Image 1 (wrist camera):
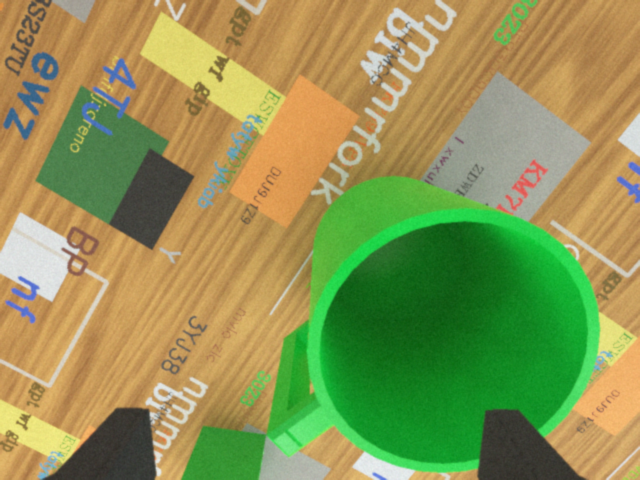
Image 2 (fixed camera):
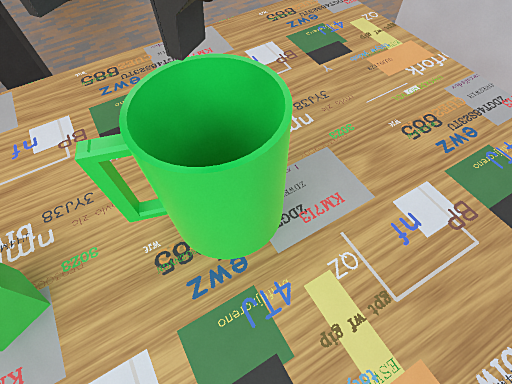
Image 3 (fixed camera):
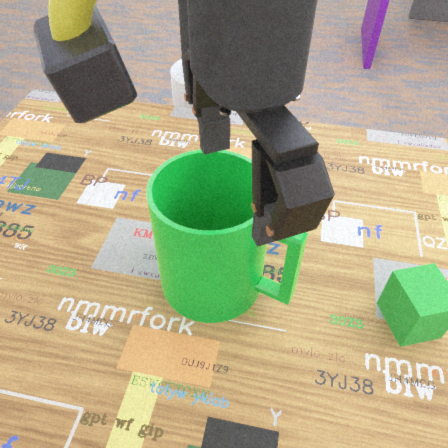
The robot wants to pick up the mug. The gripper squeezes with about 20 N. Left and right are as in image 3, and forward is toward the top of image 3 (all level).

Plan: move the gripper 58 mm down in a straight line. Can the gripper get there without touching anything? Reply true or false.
true
